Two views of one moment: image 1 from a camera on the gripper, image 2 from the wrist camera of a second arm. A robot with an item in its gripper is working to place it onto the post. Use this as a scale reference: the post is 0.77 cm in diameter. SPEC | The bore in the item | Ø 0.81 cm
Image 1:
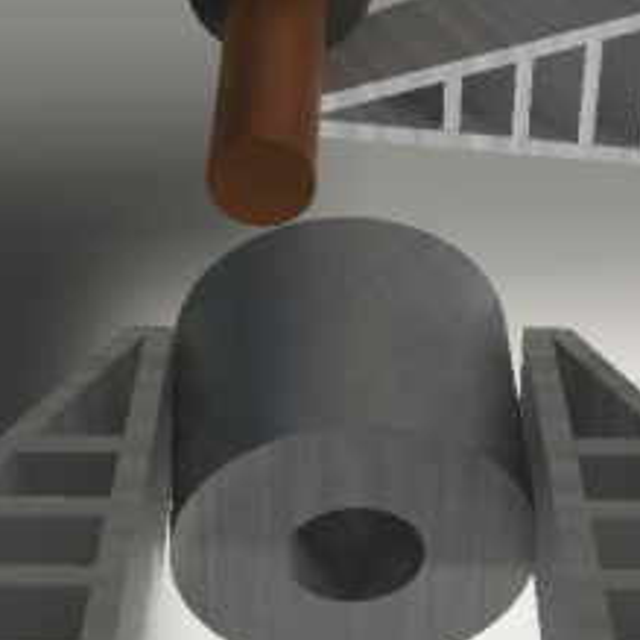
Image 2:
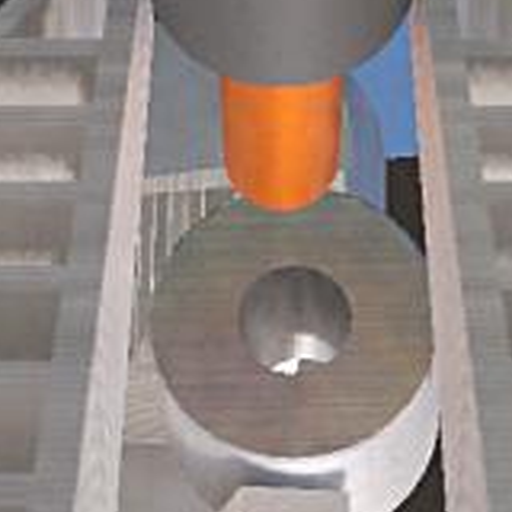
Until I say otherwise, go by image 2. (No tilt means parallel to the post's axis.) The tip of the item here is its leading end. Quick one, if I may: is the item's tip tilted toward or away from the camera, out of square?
Away

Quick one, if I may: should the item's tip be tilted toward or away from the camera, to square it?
Toward

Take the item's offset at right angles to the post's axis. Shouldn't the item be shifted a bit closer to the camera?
No

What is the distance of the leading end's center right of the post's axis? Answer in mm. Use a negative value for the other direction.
1

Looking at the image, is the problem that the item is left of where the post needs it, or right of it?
It's right of it.
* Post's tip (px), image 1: [260, 182]
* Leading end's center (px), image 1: [340, 342]
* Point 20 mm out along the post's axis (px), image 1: [243, 375]
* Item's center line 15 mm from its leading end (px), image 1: [352, 519]
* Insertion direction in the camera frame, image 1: [0.04, -0.64, 0.77]
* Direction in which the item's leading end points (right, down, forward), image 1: [-0.03, -0.67, 0.74]
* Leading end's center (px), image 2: [294, 318]
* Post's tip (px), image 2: [281, 155]
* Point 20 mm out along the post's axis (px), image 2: [281, 261]
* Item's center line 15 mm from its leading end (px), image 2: [302, 395]
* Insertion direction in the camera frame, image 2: [0.00, -0.49, -0.87]
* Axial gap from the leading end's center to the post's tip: 16 mm
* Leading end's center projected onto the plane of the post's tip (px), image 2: [295, 239]
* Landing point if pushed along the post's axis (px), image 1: [345, 194]

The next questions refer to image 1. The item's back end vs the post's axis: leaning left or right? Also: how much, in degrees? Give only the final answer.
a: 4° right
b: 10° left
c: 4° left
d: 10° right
a

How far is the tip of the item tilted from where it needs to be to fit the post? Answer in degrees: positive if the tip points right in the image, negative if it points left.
-4°
